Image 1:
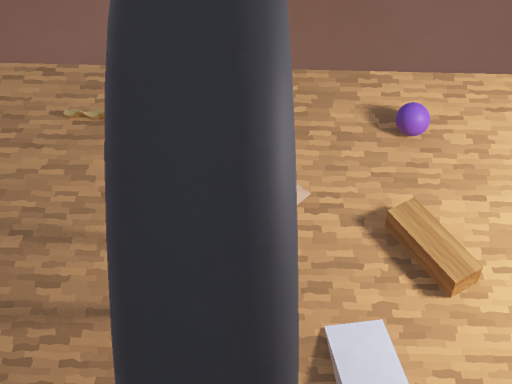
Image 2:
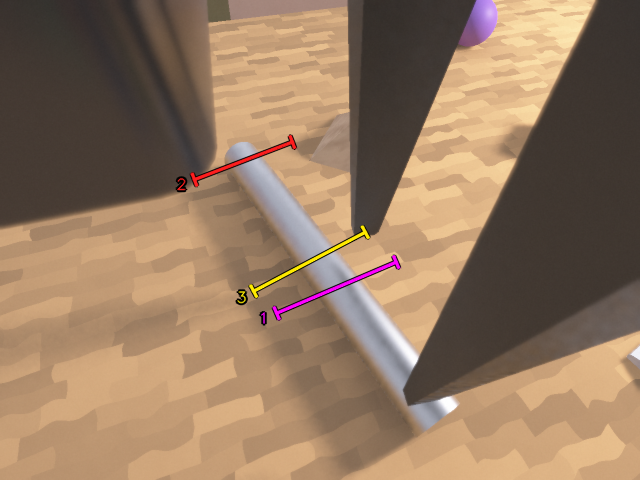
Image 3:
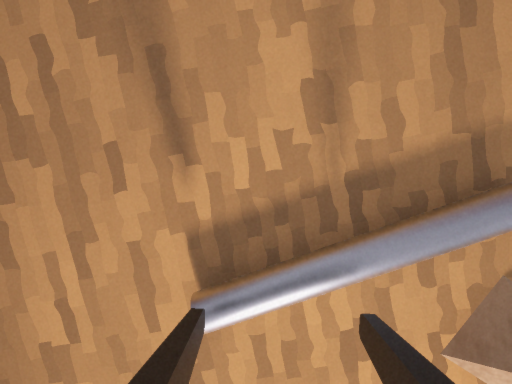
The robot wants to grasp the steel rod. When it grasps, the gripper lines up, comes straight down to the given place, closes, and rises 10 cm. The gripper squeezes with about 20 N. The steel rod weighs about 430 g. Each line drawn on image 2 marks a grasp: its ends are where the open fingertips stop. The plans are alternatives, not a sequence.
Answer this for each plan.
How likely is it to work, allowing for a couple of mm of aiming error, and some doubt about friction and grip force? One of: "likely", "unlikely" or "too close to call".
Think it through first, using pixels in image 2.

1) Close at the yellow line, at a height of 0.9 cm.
Open fingertips: (253, 291) and (365, 232)
Way in: clear.
The fingers overlap it by 1.1 cm from their tips.
Width at the pads: 2.0 cm
Once gripped, the pads press on it head-on.
Weight: about 430 g
Center of mass: (316, 257), 0.1 cm horizontally from the middle of where it's gripped
The pads can hold that.
Answer: likely

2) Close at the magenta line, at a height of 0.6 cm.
Open fingertips: (276, 313) and (396, 262)
Way in: clear.
The fingers overlap it by 1.5 cm from their tips.
Width at the pads: 2.1 cm
Once gripped, the pads press on it about 5° from head-on.
Weight: about 430 g
Center of mass: (316, 257), 1.7 cm horizontally from the middle of where it's gripped
The pads can hold that.
Answer: likely
